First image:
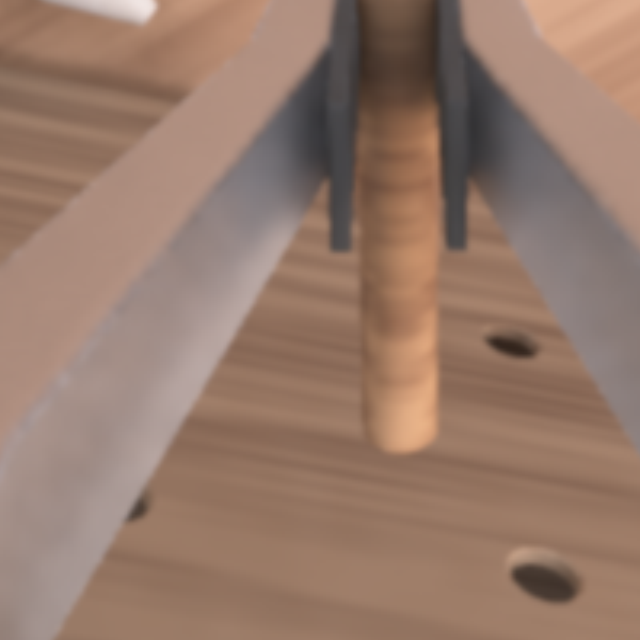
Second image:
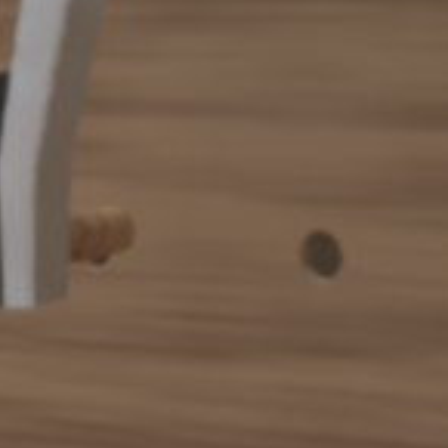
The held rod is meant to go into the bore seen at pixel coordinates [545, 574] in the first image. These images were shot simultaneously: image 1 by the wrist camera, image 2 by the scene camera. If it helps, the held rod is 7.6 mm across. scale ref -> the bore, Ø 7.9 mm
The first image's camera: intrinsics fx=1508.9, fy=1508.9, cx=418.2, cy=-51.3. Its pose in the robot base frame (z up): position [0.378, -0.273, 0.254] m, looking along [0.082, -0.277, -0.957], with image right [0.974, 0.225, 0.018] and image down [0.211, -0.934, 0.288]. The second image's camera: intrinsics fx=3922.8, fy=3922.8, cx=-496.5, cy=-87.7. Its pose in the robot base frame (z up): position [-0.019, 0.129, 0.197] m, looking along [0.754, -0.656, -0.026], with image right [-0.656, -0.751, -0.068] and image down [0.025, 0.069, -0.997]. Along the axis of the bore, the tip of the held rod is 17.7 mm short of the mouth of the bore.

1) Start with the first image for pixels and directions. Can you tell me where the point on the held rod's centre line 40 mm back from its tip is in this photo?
[397, 67]
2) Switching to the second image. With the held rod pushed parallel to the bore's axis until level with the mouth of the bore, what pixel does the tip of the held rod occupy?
[185, 216]
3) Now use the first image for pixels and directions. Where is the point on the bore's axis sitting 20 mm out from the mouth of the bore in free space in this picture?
[592, 419]
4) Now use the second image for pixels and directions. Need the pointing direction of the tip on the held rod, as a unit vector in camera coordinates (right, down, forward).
[0.58, -0.04, 0.81]
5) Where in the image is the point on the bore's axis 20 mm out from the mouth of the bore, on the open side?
[14, 260]
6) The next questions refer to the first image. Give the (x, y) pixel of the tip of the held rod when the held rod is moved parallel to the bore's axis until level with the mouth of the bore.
[362, 576]
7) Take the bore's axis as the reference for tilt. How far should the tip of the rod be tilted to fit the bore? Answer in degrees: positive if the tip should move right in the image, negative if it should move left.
-12.6°
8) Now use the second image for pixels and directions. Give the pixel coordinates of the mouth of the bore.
[92, 245]
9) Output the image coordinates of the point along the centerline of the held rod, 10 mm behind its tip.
[87, 236]
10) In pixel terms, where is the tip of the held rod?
[115, 229]
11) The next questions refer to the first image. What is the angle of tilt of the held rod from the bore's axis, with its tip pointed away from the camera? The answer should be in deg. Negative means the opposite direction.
+4.0
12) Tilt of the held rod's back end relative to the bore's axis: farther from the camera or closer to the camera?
closer
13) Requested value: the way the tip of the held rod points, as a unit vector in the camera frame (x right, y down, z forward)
[0.00, 0.95, 0.30]
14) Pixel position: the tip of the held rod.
[399, 433]
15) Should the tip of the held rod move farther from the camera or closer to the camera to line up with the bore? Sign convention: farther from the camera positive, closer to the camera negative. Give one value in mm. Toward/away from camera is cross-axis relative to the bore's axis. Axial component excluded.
+10.1
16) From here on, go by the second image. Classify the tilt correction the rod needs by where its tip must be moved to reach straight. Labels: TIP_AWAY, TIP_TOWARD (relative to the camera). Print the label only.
TIP_TOWARD
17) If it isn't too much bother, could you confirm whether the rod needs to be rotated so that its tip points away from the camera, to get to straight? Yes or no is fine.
No
